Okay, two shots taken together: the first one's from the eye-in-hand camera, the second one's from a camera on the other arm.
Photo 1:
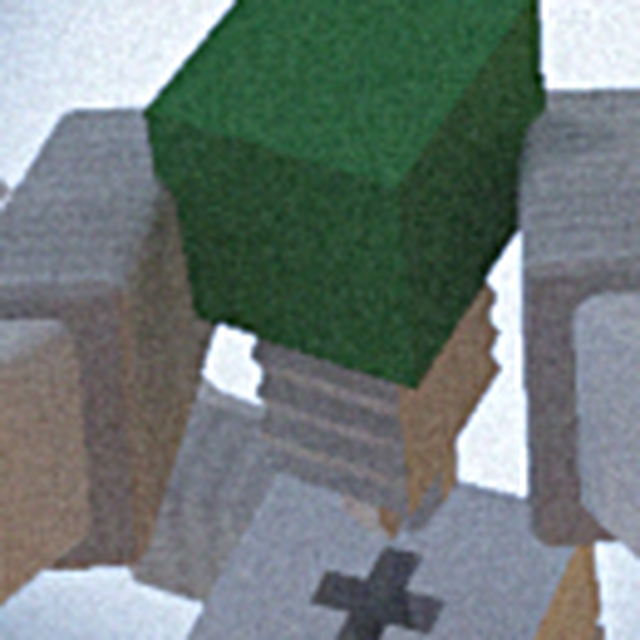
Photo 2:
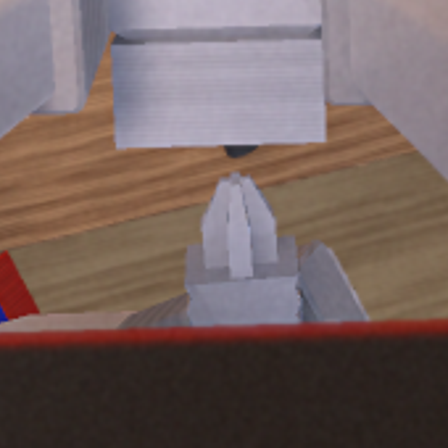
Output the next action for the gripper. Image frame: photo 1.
Swing the grasped piece's tail end 3.1 degrees to the left, pivoting on its tip. Twist it 3.5 degrees anticlockwise, as seen from its tail end. Move the grasped piece 2.0 mm to the left and 0.8 mm further from the camera. Then push it straight in.

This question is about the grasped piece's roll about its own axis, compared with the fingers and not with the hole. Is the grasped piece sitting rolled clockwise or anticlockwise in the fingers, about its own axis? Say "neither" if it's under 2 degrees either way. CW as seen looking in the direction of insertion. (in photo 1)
clockwise

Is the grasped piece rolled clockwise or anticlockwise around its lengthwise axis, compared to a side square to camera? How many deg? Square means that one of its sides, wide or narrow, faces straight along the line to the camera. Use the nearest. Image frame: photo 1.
clockwise, 32.1 degrees

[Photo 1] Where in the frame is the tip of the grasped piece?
[397, 519]

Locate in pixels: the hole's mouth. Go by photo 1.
[377, 601]

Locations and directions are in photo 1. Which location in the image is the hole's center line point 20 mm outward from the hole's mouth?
[328, 369]

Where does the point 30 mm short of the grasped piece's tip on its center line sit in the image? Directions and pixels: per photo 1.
[355, 120]

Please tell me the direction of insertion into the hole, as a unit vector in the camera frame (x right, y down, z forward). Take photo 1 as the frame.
[0.05, 0.75, 0.66]

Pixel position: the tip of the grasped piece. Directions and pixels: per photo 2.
[235, 178]

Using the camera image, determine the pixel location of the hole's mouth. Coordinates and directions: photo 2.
[227, 109]

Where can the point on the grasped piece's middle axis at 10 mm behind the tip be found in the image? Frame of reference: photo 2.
[242, 273]

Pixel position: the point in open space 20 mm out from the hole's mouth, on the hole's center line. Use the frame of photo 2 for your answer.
[234, 307]

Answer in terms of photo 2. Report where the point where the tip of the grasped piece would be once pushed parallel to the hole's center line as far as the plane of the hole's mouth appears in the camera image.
[232, 102]

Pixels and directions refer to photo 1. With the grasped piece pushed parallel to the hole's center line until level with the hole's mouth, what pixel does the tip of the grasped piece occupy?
[414, 604]

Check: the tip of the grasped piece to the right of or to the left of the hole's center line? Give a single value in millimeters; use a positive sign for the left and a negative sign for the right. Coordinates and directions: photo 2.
-0.6
